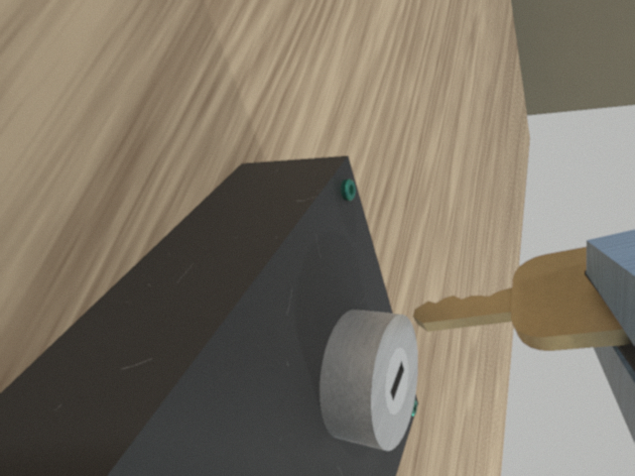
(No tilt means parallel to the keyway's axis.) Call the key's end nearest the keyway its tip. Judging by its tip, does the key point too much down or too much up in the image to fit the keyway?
down
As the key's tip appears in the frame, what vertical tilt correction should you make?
Tip tilted up
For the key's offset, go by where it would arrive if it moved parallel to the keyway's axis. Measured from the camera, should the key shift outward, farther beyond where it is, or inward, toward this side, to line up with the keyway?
Inward
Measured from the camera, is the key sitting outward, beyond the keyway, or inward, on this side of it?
Outward
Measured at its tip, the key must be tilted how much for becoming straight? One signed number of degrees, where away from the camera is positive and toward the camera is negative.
-7°
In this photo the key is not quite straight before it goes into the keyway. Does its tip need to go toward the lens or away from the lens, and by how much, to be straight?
Toward the lens, 7°
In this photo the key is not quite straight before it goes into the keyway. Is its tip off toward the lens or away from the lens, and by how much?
Away from the lens, 7°
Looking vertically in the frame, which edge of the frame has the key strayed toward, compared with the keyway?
The top edge
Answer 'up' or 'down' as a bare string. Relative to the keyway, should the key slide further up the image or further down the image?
down
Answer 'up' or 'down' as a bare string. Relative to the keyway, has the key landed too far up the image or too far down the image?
up
